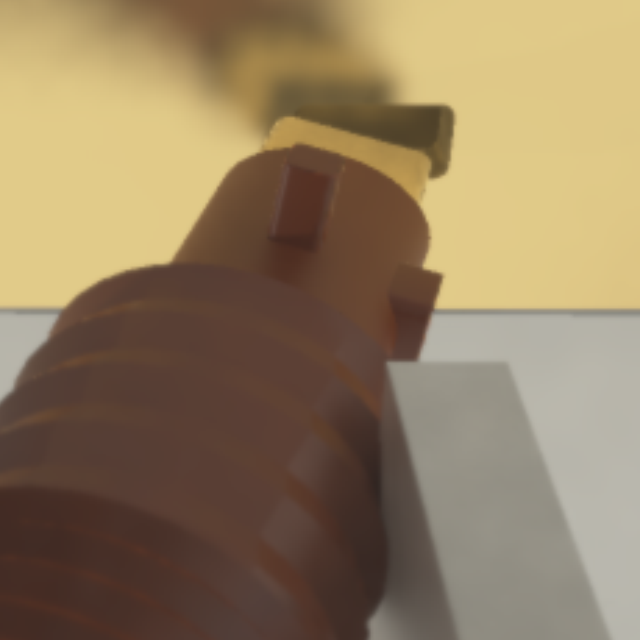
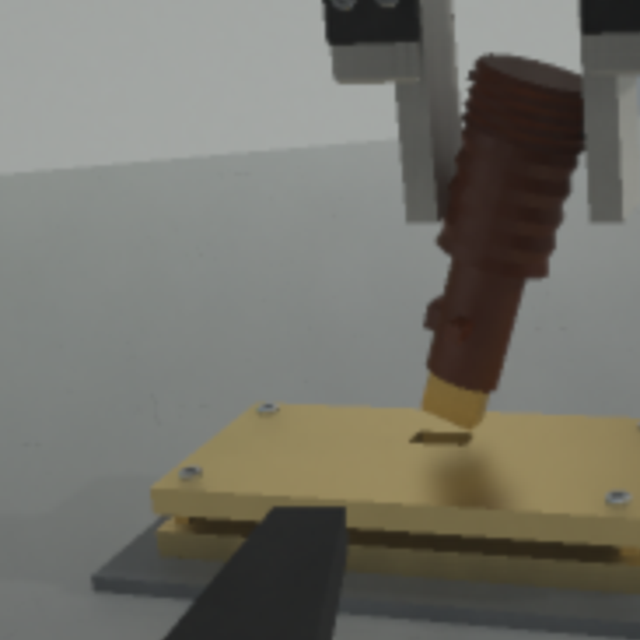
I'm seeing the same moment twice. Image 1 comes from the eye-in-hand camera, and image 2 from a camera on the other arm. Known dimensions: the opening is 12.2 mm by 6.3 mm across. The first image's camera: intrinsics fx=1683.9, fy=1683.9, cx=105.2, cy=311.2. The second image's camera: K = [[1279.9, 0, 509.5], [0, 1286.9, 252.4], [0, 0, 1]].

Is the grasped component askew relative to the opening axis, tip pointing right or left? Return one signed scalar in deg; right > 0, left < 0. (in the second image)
-17
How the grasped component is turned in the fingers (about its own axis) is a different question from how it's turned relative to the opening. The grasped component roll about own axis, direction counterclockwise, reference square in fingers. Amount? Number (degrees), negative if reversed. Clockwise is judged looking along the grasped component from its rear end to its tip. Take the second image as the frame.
-8
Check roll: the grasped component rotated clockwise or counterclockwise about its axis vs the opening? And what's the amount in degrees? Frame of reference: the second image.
8° clockwise
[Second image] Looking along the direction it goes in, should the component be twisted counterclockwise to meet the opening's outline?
Yes.
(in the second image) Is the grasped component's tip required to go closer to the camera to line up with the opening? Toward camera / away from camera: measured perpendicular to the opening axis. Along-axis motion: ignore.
No
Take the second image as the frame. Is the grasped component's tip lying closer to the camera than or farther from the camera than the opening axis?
Closer
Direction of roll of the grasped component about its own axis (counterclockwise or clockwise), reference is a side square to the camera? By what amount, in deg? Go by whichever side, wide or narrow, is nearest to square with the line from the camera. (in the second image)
20° clockwise
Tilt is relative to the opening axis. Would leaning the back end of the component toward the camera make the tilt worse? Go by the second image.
Yes
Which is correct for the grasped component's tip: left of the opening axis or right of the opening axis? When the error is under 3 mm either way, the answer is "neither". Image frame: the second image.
neither
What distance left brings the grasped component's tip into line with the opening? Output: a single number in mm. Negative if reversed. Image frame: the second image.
2.2
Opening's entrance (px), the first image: (372, 142)
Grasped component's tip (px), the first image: (348, 167)
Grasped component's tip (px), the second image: (451, 415)
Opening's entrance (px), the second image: (441, 438)
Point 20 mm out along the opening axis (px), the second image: (433, 341)
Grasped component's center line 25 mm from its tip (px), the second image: (481, 299)
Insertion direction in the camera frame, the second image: [0.06, 0.97, 0.24]
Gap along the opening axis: 5.0 mm
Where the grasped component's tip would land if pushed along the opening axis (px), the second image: (453, 439)
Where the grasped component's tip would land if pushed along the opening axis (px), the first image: (340, 138)
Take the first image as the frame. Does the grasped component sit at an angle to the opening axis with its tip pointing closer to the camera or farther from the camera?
Farther
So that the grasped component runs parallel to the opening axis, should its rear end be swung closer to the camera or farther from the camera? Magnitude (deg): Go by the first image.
7° farther
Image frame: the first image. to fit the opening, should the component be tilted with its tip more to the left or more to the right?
left
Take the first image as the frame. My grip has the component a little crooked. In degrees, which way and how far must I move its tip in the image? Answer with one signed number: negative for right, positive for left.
17°
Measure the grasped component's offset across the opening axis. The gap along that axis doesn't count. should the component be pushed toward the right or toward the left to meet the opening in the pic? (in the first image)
toward the right
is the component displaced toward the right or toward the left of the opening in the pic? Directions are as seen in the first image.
toward the left
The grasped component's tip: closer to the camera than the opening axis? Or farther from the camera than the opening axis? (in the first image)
Closer
